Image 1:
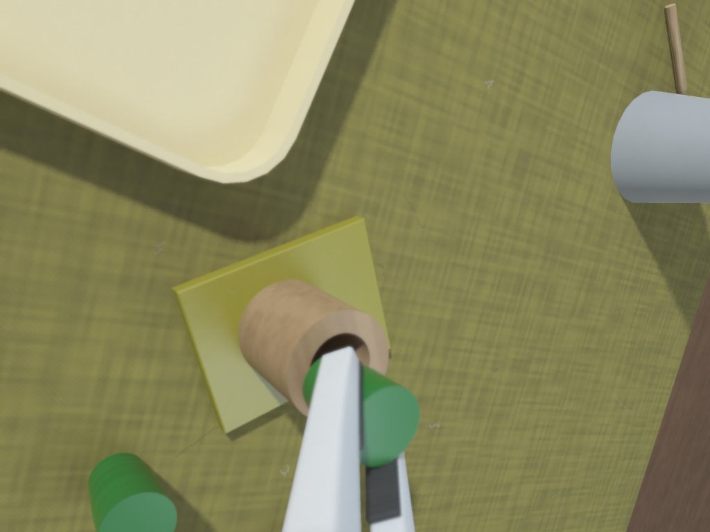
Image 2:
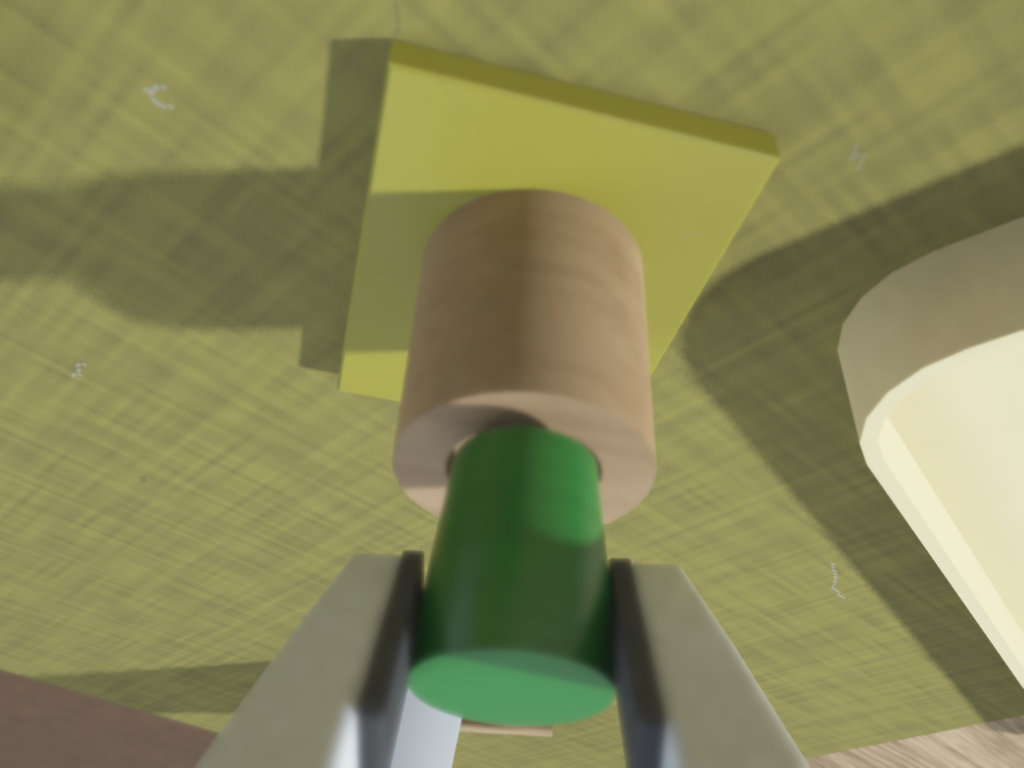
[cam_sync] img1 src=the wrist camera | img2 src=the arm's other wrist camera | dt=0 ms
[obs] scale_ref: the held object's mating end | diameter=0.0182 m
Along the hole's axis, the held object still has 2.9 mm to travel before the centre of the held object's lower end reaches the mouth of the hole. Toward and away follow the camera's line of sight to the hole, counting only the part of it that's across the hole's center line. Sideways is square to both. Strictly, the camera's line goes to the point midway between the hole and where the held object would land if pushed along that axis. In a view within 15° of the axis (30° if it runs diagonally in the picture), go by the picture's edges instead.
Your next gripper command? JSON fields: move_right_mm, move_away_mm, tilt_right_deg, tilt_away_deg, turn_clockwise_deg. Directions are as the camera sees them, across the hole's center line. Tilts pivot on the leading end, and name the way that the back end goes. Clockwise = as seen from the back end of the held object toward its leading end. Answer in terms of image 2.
{"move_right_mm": -0.2, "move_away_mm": 5.3, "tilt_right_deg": 1, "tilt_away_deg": 0, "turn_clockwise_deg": 0}
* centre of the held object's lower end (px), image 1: [330, 382]
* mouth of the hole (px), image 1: [340, 366]
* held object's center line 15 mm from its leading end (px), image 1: [361, 407]
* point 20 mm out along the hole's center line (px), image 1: [383, 396]
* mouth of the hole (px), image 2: [523, 472]
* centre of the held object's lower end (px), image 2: [525, 468]
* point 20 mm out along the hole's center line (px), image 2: [516, 636]
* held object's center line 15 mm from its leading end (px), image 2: [516, 594]
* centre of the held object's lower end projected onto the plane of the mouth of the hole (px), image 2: [525, 447]
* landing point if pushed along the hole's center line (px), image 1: [324, 378]
